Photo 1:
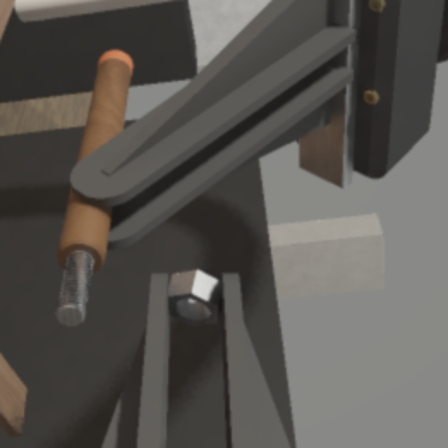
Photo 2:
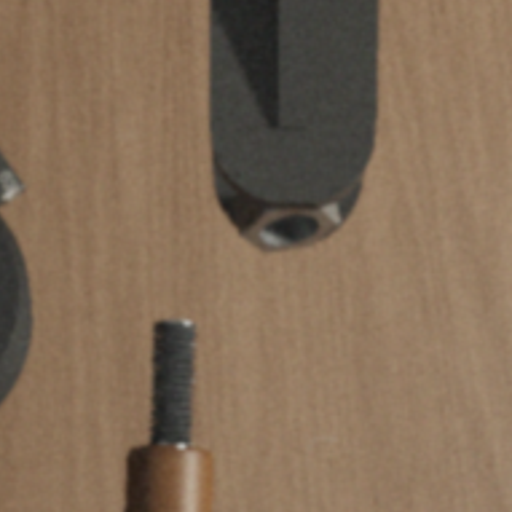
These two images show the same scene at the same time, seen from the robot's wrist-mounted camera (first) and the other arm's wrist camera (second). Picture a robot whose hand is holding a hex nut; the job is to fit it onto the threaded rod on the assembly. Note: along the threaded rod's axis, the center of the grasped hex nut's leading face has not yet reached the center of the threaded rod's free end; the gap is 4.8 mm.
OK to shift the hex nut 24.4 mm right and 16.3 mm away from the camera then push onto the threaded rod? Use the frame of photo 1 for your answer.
Not yet. That move goes the wrong way. Tilt the hex nut's rear end 11.0 deg right and 12.1 deg towards the camera, pivoting on its leading end. Move the hex nut 24.4 mm left and 16.3 mm away from the camera. Then slide it straight on.
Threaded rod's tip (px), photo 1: x=70, y=316
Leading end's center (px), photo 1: x=198, y=286
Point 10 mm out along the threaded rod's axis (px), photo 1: x=62, y=358
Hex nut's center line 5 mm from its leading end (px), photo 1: x=192, y=309
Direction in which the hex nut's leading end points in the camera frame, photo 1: [0.22, -0.61, 0.76]
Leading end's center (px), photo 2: x=290, y=230
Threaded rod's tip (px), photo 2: x=175, y=323
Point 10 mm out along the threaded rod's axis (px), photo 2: x=178, y=248
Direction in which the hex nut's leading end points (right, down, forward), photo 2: [0.13, 0.84, -0.53]
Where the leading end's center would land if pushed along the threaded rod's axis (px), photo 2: x=289, y=273
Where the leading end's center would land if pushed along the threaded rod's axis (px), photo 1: x=198, y=267
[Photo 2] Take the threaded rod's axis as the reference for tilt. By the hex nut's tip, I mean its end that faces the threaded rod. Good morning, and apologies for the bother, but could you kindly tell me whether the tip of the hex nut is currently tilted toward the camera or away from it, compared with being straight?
Toward
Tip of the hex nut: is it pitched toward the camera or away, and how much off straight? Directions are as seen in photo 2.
Toward, 12.6°
